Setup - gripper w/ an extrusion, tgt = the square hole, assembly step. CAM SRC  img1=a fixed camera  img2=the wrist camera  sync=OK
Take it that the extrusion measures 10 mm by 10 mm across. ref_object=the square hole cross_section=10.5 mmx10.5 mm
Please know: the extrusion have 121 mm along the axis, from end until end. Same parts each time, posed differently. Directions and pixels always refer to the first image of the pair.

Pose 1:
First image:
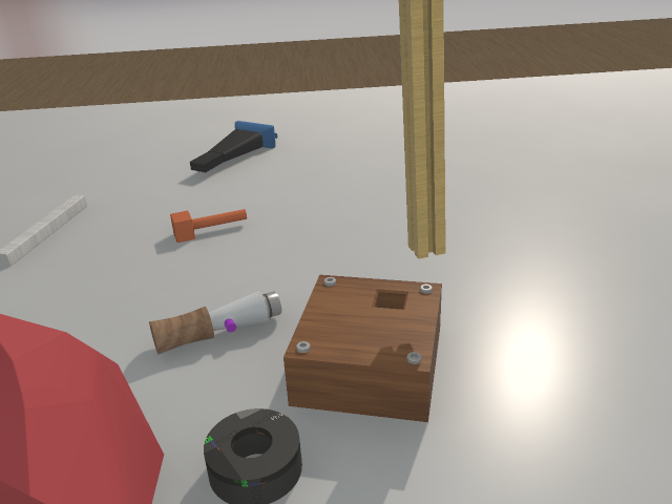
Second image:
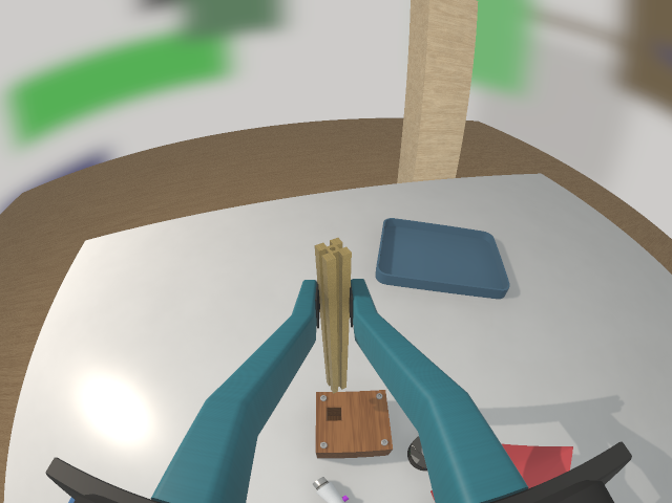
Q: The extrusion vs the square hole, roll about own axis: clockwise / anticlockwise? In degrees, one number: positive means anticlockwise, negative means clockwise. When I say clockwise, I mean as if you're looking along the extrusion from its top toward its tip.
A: 27

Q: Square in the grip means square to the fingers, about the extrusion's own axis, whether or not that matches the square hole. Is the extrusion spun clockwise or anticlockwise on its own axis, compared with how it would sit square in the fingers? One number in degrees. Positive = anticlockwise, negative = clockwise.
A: 27

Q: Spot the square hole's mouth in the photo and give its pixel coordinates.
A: [390, 299]

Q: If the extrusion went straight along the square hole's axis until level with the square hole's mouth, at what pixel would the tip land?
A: [425, 304]

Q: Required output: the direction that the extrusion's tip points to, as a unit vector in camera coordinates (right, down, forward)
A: [0.09, 0.88, 0.47]

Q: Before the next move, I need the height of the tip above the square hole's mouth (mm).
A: 22.9

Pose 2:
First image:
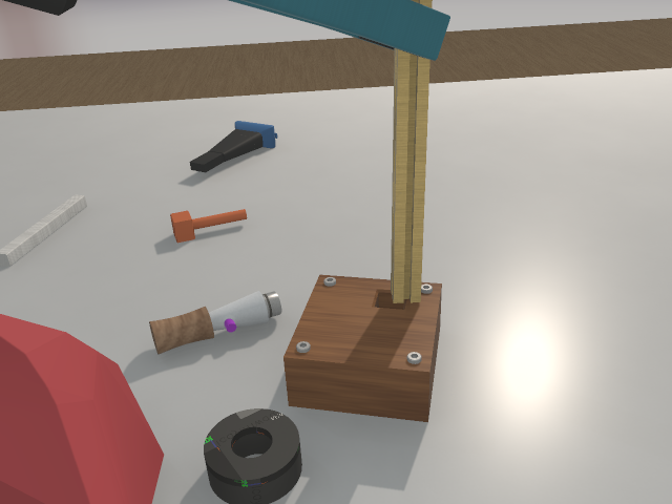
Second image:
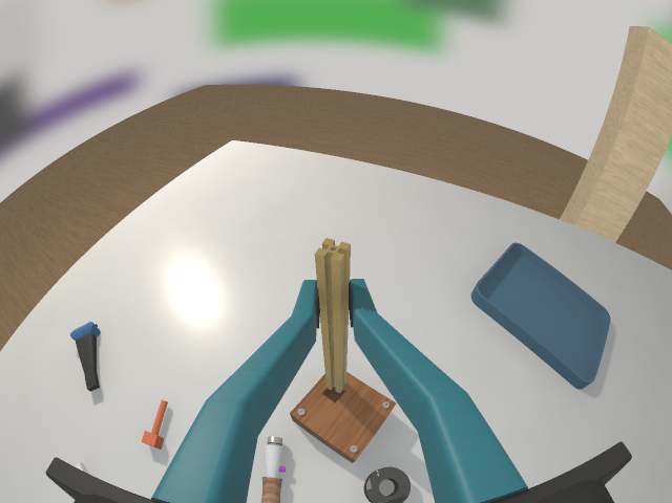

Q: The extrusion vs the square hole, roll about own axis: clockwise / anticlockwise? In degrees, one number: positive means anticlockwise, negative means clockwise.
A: 14

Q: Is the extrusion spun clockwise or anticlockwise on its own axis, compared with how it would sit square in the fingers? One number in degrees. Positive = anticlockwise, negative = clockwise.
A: -24

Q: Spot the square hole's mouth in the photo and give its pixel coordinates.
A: [390, 299]

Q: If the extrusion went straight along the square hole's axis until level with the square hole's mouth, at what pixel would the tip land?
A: [405, 297]

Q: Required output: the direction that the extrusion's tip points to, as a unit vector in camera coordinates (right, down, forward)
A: [0.02, 0.90, 0.43]

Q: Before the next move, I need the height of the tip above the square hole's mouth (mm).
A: 0.6

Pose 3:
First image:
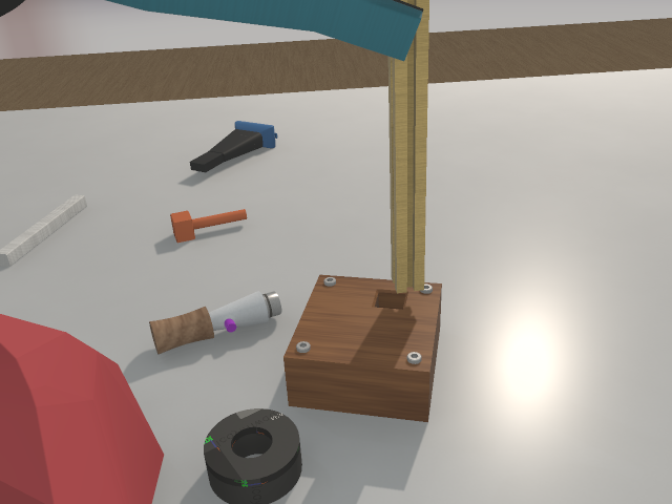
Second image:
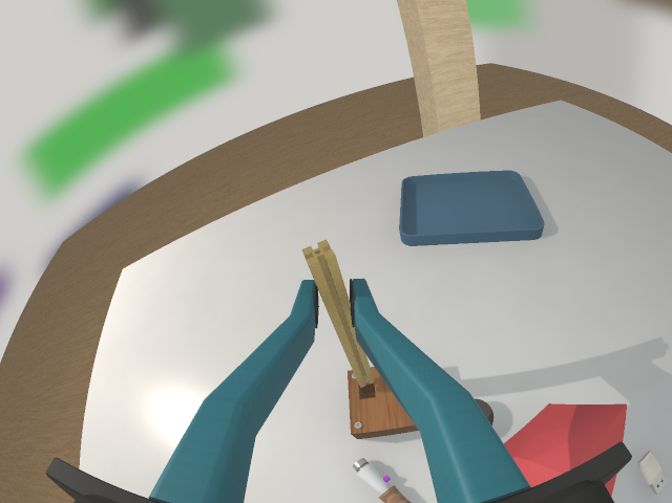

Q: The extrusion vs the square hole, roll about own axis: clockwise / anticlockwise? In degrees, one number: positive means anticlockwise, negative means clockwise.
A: 19

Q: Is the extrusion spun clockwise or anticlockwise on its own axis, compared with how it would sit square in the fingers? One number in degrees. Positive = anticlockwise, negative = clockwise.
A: 20

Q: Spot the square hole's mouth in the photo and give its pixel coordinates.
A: [390, 299]

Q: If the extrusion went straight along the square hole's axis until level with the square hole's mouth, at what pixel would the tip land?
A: [407, 300]

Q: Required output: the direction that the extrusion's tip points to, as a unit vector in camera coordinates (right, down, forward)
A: [0.06, 0.84, 0.53]

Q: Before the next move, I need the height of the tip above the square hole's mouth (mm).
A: 7.4

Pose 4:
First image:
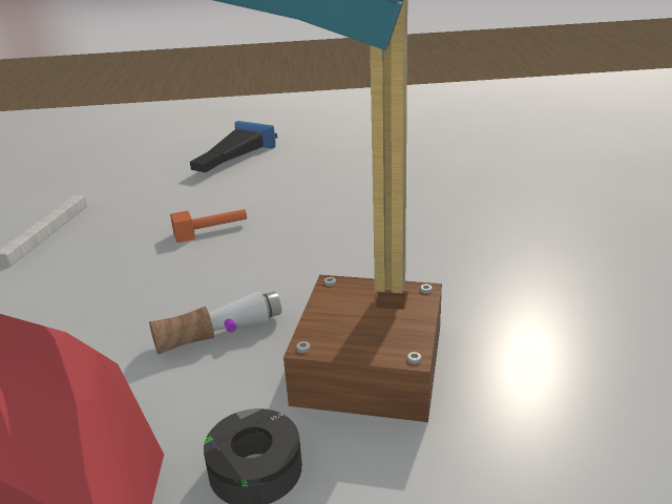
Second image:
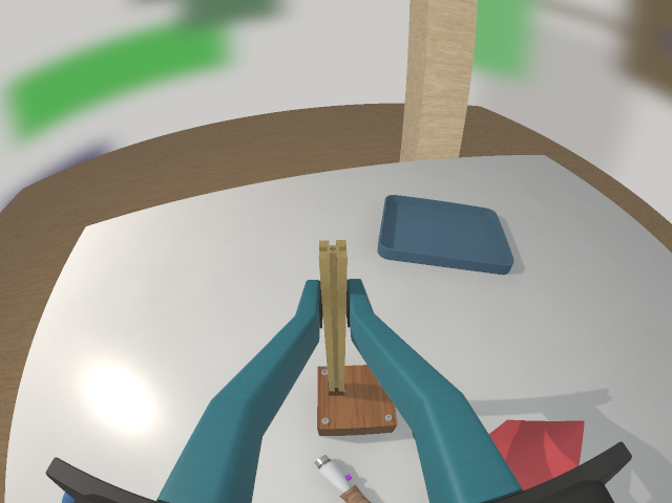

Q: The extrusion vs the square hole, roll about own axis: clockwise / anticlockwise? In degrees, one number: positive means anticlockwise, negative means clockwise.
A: 0

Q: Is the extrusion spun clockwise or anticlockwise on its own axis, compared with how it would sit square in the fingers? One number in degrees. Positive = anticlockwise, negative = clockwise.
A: 0

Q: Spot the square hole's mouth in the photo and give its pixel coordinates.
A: [390, 299]

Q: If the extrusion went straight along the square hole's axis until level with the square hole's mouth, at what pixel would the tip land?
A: [390, 299]

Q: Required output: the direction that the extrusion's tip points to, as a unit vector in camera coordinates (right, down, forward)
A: [0.05, 0.87, 0.49]

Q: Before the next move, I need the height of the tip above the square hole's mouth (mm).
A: 6.3

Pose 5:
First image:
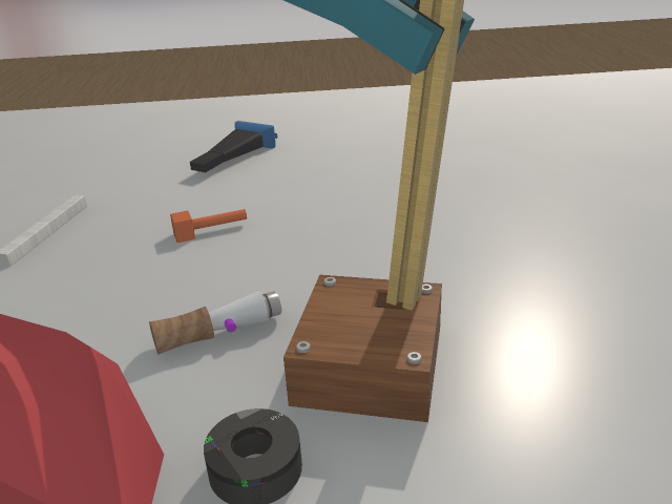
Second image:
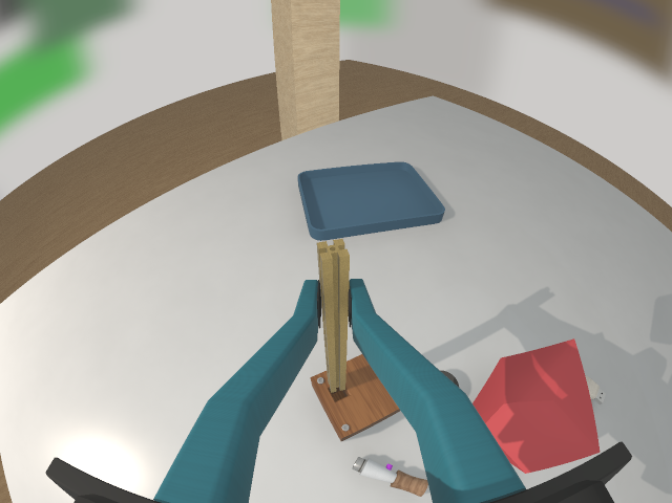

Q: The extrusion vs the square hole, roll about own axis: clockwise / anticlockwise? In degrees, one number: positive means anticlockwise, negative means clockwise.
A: -13

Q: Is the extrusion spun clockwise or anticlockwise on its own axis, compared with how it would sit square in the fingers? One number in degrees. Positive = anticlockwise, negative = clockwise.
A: 12

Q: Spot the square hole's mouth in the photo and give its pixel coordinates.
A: [390, 299]

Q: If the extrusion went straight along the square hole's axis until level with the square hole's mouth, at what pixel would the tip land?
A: [403, 300]

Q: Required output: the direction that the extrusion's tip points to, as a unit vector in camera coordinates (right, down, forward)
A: [-0.05, 0.84, 0.54]

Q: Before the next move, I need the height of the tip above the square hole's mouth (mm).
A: 0.7
